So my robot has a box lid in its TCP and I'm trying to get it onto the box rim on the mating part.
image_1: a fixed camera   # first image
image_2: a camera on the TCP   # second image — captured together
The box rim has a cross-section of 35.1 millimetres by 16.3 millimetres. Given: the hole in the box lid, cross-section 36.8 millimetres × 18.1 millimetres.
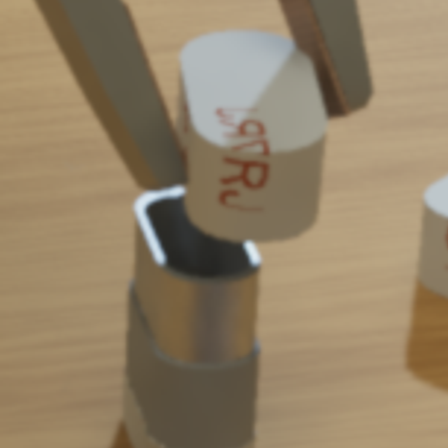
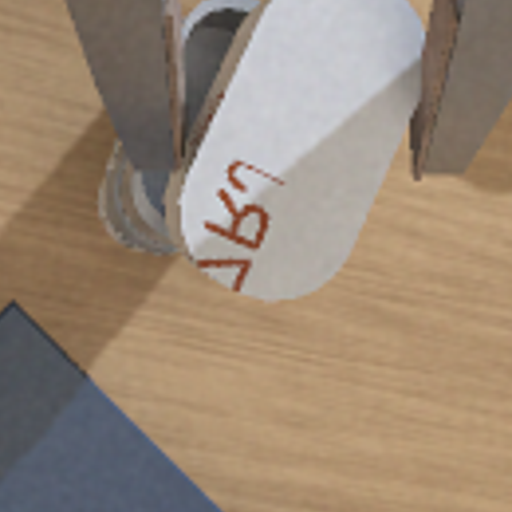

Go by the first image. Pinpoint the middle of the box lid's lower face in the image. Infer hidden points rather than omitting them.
(244, 179)

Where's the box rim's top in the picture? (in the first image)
(196, 234)

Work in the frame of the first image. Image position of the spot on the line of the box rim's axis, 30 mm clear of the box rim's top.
(205, 66)

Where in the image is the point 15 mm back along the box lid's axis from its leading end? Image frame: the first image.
(251, 98)

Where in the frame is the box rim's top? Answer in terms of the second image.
(215, 117)

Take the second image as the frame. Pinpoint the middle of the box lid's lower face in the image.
(278, 136)

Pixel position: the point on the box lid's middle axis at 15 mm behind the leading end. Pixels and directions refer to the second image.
(304, 133)

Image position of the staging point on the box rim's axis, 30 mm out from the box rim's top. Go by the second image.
(263, 84)

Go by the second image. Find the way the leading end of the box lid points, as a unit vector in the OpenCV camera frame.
[-0.20, 0.01, 0.98]

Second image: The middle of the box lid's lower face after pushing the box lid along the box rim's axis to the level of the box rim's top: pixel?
(260, 144)

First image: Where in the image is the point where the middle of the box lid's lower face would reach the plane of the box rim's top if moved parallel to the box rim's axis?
(241, 235)

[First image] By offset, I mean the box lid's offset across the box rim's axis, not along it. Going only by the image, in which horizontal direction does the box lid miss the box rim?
Rightward

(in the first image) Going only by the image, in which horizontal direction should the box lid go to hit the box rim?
Leftward

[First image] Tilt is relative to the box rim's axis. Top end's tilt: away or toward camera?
toward

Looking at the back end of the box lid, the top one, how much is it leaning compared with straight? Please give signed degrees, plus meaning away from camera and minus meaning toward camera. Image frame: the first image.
-5°

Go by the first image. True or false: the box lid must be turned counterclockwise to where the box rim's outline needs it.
True

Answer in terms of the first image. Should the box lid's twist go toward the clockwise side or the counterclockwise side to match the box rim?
counterclockwise

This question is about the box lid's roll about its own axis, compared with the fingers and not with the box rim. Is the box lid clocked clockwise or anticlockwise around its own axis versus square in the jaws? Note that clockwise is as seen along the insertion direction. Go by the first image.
Clockwise

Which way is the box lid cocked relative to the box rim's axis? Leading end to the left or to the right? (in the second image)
Right

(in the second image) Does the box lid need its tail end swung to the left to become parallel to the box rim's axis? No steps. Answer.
No
